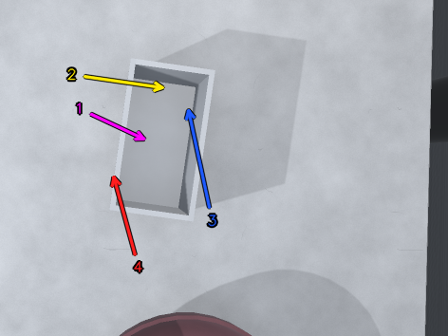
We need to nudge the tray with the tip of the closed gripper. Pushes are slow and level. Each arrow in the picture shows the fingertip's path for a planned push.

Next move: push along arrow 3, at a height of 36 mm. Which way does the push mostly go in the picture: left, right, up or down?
up

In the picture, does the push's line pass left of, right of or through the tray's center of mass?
Right of it

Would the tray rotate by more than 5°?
Yes
